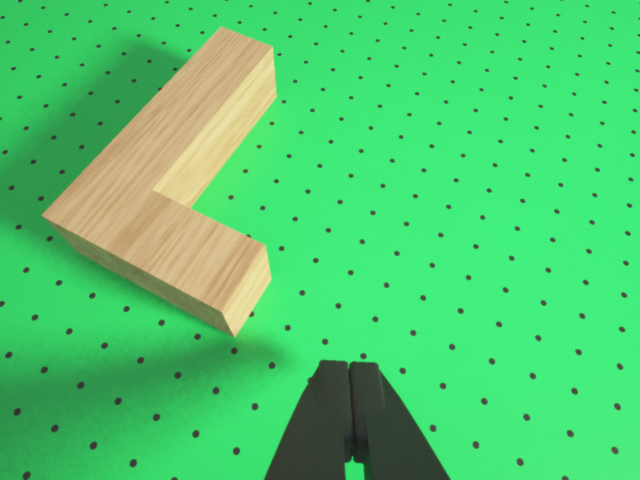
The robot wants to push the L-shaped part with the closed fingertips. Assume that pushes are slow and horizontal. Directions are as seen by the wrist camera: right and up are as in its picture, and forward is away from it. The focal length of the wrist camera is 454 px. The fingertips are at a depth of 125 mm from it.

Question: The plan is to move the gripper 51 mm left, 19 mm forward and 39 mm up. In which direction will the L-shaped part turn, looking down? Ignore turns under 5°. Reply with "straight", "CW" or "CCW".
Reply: CW
